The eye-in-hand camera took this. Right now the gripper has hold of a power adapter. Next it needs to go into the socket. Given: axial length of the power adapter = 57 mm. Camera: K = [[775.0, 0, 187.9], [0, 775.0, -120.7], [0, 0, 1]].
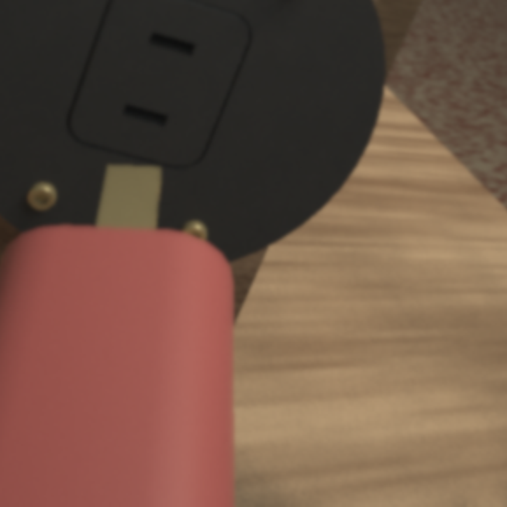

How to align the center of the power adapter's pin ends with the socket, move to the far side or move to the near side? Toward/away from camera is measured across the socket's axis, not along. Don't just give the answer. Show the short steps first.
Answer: Tip at [135, 208], socket at [158, 80]
Gap along the axis ≈ 24.6 mm
Pushed straight in, it lands at [135, 101]
Its miss has a component of 19.7 px to the far side
Scale that way ≈ 5.83 px/mm
Offset = 19.7 / 5.83 = 3.4 mm
So: Near side
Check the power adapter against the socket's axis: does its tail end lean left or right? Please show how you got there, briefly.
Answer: Tip at [135, 208]
30 mm back along its center line: [98, 477]
If it were straight, that would be at [137, 443]
The difference has a component of 41.8 px left
At about 11.63 px/mm, that's 41.8 / 11.63 = 3.6 mm
Its tail end leans asin(3.6 / 30) = 7° that way, so its tip points right
So: Left
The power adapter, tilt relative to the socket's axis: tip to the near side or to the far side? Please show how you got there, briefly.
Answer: If it were straight, the power adapter would be seen about 38° from end-on
It's seen about 47° from end-on
Its tail end leans 47 - 38 = 9° to the far side, so its tip points to the near side
So: Near side
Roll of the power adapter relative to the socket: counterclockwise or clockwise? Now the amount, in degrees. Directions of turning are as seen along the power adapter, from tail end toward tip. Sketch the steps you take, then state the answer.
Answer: Across its tip, its midline runs from [110, 207] to [161, 209]
Matched to the socket, that would run from [111, 201] to [160, 216]
So it's rolled about 19° counterclockwise
So: Counterclockwise, 19°
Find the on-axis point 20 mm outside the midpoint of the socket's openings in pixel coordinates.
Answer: [163, 160]
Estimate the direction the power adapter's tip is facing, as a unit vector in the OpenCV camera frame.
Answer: [0.05, -0.39, 0.92]
